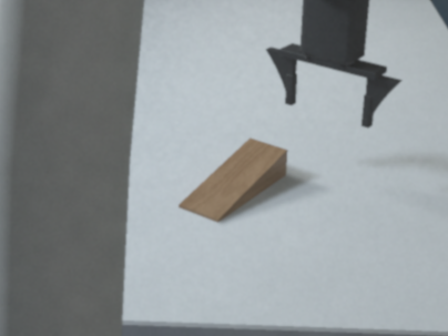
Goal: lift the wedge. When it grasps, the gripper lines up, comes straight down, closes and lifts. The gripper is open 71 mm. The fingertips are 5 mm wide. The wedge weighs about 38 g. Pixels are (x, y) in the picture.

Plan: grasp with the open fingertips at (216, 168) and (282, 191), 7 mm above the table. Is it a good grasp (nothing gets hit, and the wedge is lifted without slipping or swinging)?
Yes
